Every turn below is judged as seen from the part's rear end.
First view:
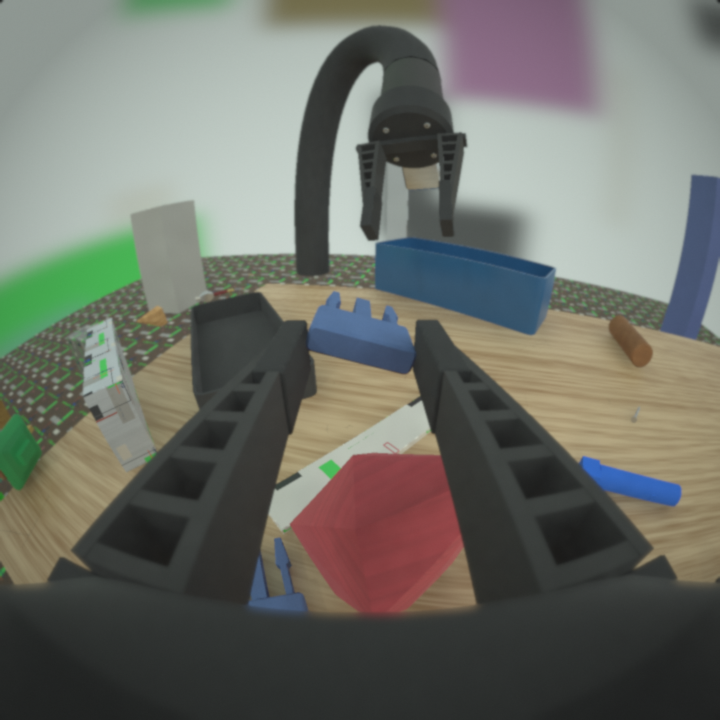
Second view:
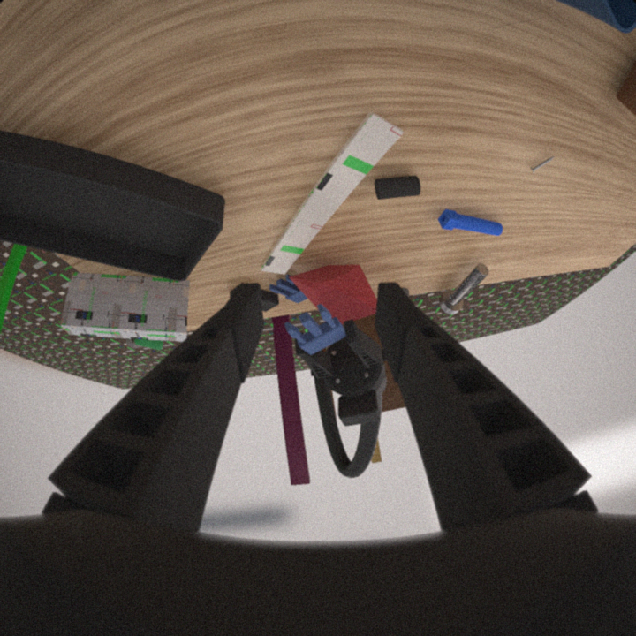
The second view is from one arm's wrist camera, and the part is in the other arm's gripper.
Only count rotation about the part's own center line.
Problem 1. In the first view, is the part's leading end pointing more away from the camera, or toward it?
away
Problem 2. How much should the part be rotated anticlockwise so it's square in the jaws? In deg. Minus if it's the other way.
16
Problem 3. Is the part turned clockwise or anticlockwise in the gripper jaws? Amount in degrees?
16 degrees clockwise
